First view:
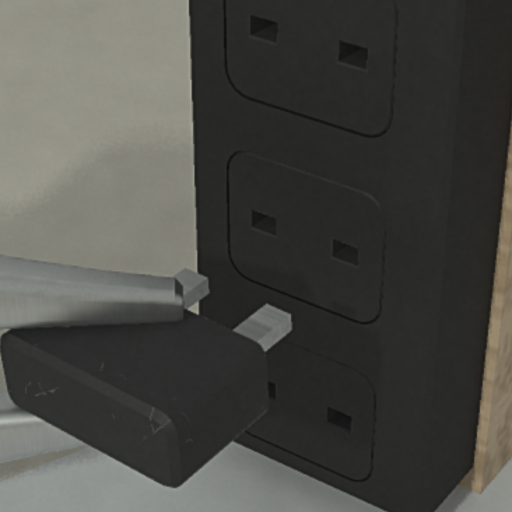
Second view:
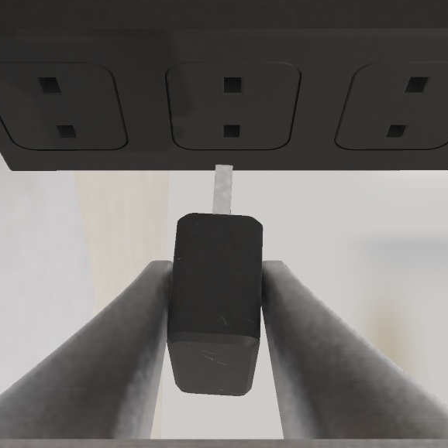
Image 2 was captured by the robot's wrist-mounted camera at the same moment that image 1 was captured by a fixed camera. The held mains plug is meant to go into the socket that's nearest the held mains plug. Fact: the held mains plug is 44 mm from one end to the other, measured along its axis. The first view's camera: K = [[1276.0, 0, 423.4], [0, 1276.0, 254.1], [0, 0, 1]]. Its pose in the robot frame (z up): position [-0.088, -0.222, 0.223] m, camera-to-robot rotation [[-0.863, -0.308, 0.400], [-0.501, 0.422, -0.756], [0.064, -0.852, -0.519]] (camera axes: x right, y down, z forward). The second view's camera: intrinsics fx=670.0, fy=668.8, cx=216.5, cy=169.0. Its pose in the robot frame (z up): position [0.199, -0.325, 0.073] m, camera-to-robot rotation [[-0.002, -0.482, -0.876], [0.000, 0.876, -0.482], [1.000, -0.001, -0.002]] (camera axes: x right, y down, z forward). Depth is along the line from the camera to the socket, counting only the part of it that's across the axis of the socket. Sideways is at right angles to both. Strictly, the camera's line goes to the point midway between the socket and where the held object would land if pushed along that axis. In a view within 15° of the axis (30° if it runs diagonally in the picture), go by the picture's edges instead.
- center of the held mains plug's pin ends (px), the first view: (238, 297)
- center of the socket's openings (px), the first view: (303, 238)
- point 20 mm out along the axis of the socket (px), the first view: (248, 277)
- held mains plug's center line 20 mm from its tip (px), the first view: (173, 345)
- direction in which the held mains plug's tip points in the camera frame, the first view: [0.54, -0.46, 0.70]
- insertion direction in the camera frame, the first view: [0.50, -0.42, 0.76]
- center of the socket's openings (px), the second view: (232, 110)
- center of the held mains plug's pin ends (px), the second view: (223, 193)
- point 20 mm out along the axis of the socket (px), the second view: (233, 176)
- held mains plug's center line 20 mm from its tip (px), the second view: (219, 267)
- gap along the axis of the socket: 24 mm
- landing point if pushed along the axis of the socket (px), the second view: (223, 112)
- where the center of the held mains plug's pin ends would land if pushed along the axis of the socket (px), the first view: (305, 248)
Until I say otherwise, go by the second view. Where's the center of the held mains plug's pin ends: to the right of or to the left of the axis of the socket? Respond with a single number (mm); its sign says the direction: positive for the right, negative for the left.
-2
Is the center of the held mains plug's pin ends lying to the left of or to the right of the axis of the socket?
left
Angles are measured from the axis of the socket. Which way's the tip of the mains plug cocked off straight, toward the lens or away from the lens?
Away
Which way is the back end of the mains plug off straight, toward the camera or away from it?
Toward the camera, by 3°.
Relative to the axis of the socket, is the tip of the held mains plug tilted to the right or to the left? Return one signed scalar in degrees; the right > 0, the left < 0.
3
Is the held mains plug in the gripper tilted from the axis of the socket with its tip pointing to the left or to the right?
right
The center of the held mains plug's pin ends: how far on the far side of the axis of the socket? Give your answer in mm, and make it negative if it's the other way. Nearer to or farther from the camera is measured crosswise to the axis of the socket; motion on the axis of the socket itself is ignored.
1
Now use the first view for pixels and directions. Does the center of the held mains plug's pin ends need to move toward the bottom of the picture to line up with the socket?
no
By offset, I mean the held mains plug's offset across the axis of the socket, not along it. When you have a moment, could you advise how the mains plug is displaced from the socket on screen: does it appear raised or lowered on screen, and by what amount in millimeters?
Lowered, 2 mm
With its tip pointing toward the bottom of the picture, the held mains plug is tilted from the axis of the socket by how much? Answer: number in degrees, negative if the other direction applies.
0
